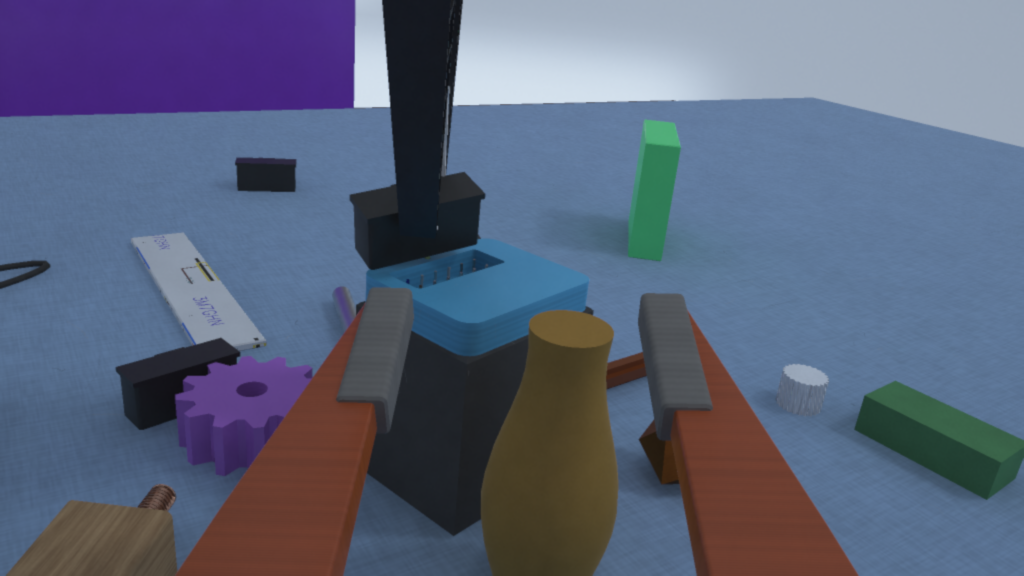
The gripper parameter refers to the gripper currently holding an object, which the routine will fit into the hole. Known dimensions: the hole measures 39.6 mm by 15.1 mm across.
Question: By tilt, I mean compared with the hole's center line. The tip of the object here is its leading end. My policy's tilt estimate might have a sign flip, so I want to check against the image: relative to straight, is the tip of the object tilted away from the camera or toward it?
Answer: The tip is tilted away from the camera.
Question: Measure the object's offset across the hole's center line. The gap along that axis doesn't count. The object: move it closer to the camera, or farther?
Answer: Closer
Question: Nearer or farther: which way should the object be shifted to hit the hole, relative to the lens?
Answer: Nearer
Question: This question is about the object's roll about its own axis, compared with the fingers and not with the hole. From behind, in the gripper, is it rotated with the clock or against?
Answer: against
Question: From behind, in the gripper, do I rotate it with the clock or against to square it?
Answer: with
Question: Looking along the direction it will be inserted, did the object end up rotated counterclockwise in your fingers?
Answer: Yes
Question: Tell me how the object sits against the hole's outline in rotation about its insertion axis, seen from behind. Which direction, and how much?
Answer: Clockwise, 17 degrees
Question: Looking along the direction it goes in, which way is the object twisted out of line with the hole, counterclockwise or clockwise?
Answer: It's twisted 17° clockwise out of line.
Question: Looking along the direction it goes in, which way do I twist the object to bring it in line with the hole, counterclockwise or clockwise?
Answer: Twist it 17° counterclockwise.
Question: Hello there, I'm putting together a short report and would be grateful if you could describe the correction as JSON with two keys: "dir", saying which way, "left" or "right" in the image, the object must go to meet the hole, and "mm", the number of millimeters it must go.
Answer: {"dir": "right", "mm": 10.8}
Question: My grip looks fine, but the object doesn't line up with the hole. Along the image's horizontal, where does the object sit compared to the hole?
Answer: To the left of it.
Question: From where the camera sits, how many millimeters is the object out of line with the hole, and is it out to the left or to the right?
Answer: 10.8 mm, to the left
